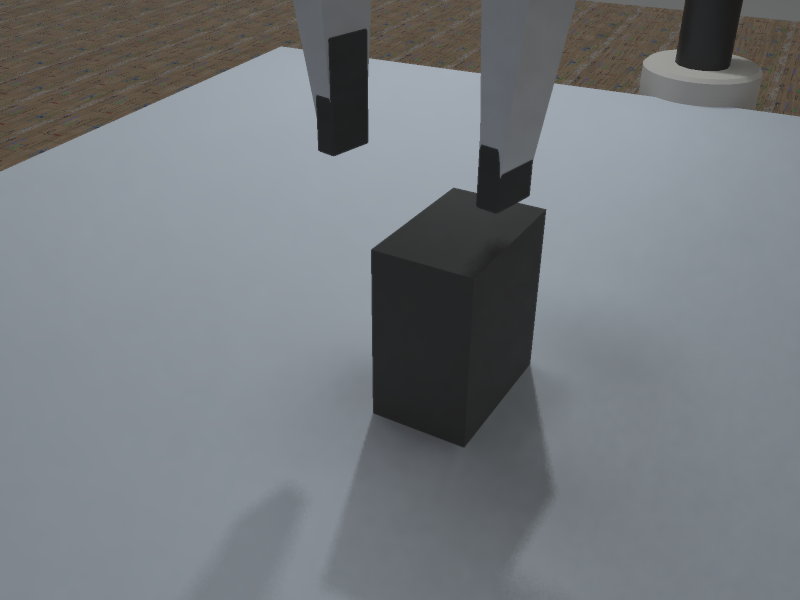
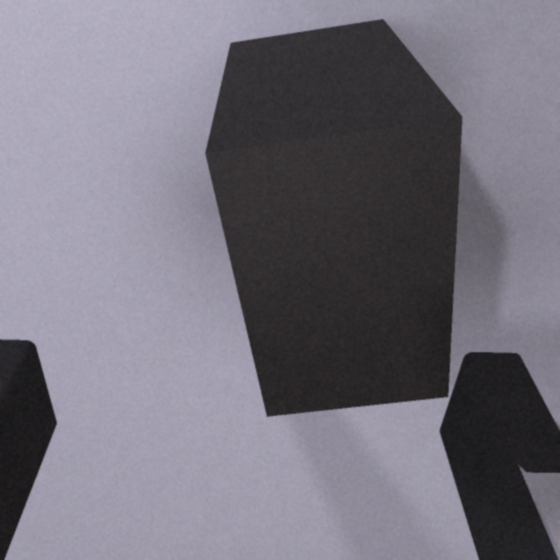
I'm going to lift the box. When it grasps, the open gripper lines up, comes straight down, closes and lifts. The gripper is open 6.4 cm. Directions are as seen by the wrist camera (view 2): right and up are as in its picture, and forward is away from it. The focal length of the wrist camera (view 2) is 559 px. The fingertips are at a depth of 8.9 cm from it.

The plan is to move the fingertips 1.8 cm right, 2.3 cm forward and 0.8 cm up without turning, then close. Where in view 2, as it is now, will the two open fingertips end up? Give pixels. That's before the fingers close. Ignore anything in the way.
(188, 320) and (505, 329)

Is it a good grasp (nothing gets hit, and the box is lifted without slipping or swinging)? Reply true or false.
true

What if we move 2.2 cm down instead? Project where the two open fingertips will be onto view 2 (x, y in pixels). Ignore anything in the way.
(48, 521) and (449, 526)
